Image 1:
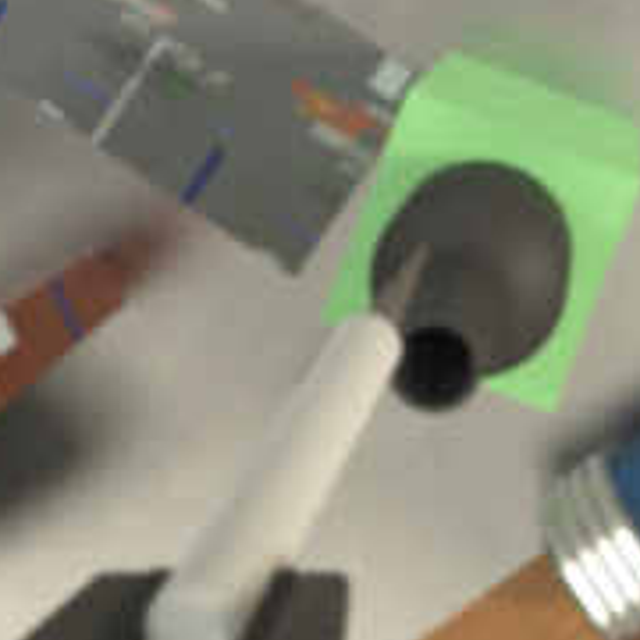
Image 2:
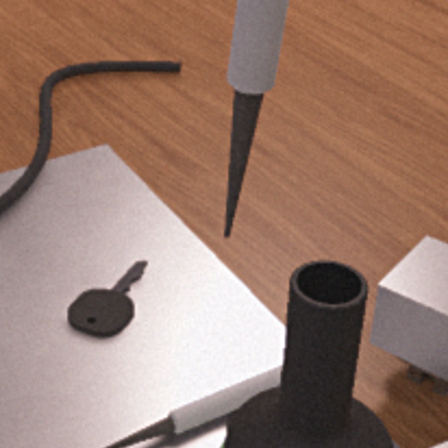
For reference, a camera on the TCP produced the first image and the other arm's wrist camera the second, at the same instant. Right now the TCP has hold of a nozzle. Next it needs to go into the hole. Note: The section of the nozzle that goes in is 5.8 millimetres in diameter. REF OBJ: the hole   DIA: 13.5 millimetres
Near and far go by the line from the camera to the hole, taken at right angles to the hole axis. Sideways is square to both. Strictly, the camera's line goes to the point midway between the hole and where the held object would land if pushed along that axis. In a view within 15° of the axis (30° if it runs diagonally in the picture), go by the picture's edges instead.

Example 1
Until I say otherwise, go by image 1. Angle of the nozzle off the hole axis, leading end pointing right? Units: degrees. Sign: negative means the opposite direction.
1
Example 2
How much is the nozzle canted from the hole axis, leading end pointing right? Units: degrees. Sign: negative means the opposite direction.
1
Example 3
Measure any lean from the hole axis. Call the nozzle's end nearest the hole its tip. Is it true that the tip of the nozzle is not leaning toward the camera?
No
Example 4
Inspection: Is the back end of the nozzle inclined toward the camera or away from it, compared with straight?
The back end is inclined 6° away from the camera.
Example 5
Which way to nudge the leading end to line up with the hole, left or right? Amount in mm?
9 mm right
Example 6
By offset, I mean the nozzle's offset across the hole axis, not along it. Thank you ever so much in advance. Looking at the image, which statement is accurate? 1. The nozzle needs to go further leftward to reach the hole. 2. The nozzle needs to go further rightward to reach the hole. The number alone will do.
2
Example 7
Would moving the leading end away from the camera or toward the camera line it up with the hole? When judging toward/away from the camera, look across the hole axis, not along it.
away
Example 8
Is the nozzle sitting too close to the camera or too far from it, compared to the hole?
Too close
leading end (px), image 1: [424, 249]
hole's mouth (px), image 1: [433, 365]
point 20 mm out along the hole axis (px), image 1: [415, 411]
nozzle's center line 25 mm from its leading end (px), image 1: [387, 310]
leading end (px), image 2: [226, 236]
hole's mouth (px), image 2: [329, 282]
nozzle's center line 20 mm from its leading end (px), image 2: [239, 156]
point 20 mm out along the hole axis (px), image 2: [338, 203]
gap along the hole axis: 10 mm
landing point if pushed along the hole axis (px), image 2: [224, 275]
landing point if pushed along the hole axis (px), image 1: [433, 233]
